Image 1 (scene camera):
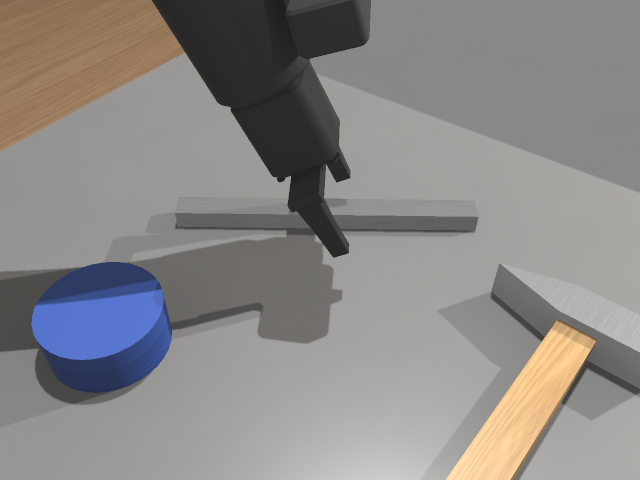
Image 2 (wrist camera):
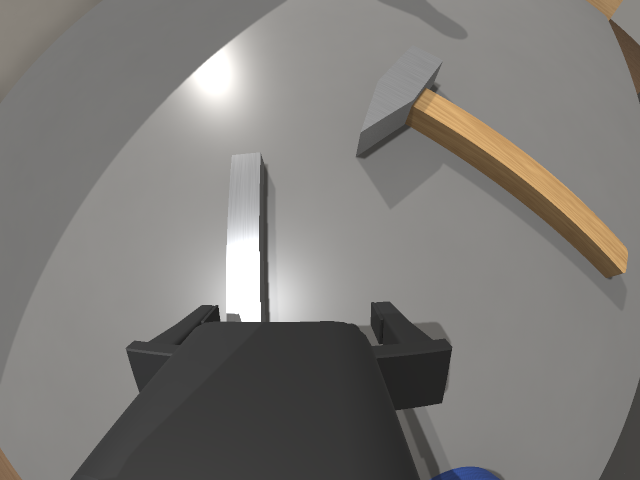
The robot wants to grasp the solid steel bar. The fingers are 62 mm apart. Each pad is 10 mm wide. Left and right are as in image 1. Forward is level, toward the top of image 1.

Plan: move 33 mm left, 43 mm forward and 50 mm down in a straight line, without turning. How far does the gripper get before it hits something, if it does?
About 41 mm
